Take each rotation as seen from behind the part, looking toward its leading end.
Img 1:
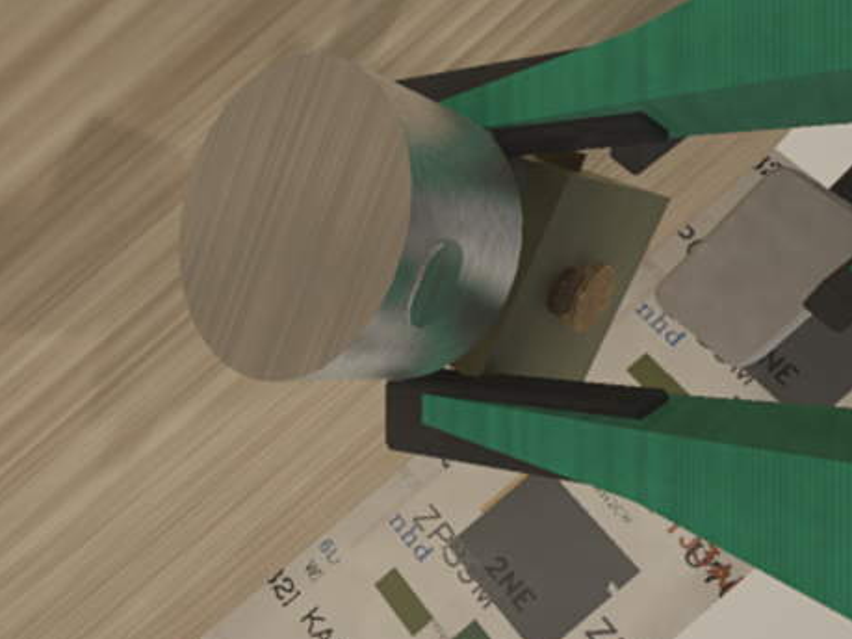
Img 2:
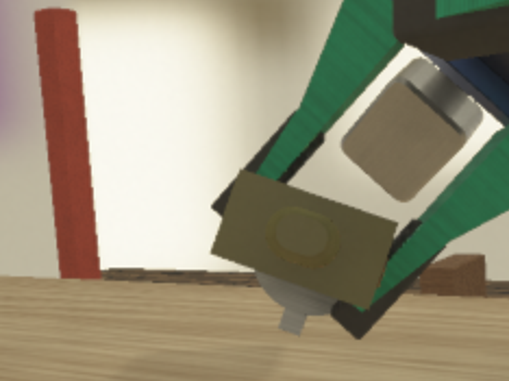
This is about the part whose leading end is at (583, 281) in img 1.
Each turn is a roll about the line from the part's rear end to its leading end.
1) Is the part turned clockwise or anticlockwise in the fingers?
Clockwise
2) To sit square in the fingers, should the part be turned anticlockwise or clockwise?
Anticlockwise
